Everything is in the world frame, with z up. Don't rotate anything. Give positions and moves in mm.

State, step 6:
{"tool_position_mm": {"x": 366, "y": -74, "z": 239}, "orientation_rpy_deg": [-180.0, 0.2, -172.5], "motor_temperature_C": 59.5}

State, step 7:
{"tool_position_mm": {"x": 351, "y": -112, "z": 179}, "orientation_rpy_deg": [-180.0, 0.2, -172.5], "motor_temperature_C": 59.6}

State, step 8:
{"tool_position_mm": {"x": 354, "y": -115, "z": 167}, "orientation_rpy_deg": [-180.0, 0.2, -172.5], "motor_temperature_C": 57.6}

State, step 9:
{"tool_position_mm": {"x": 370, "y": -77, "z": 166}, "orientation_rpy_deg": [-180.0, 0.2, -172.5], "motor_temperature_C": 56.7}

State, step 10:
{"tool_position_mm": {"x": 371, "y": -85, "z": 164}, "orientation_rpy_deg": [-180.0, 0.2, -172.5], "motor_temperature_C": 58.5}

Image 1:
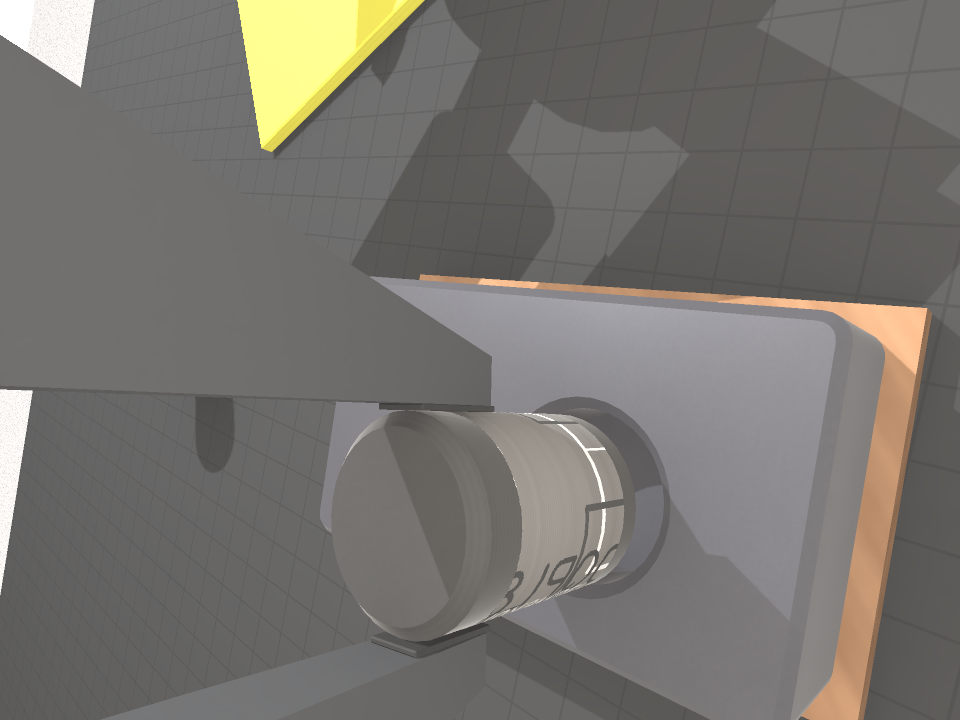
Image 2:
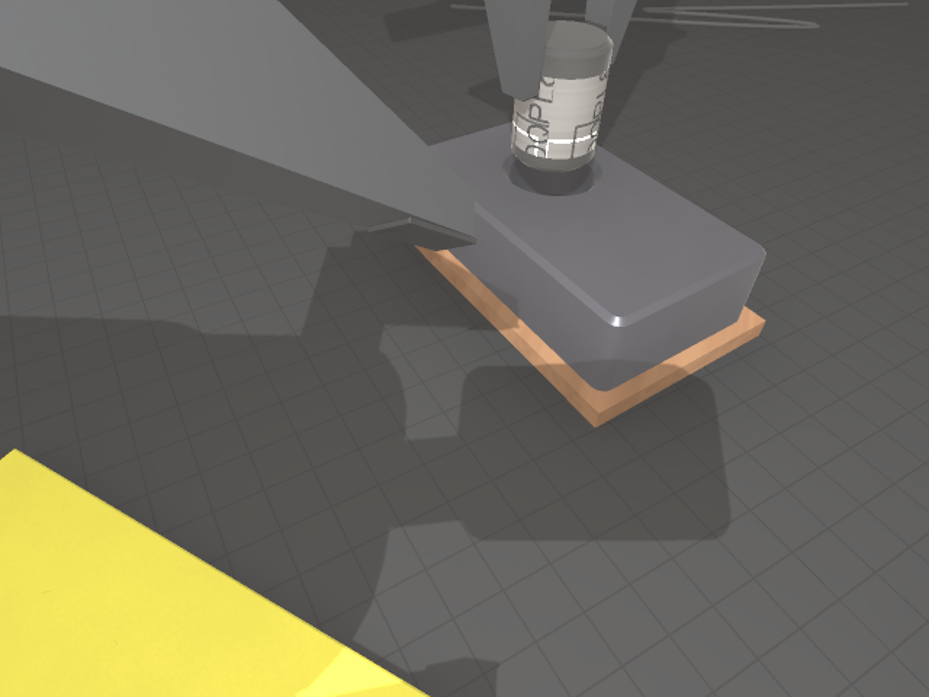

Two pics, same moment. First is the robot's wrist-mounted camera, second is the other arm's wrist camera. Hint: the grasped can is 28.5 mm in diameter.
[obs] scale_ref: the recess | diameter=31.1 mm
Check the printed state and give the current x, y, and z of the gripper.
{"x": 371, "y": -85, "z": 164}

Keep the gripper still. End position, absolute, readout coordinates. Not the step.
{"x": 371, "y": -85, "z": 164}

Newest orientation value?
[-180.0, 0.2, -172.5]
